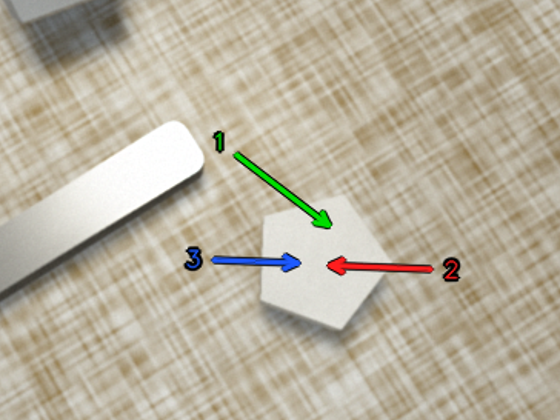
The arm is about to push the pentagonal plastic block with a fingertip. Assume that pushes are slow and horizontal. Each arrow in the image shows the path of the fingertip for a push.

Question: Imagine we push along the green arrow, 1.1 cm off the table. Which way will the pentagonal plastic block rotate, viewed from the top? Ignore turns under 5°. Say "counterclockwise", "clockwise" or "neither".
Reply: clockwise
